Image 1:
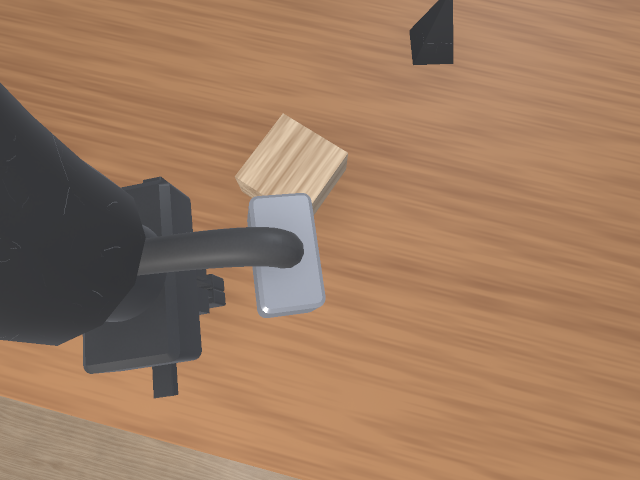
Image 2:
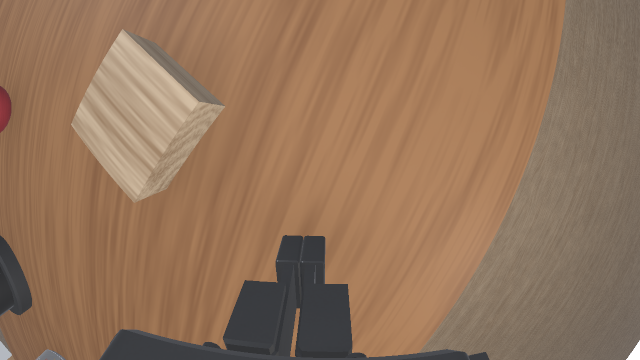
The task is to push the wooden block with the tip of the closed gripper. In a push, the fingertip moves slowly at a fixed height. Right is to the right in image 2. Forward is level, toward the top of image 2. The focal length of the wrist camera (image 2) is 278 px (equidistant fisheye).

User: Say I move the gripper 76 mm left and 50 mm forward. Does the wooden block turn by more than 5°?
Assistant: Yes.
